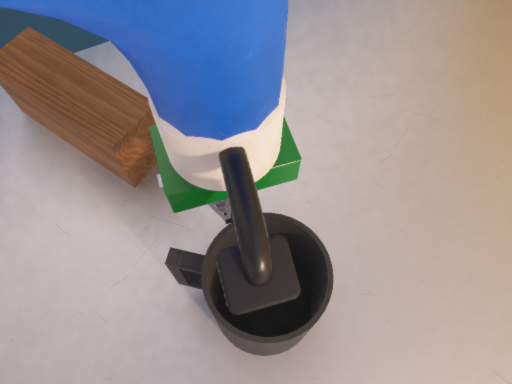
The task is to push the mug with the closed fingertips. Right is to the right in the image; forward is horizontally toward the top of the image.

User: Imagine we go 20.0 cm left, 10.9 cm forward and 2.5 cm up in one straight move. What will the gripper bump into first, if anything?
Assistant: The block
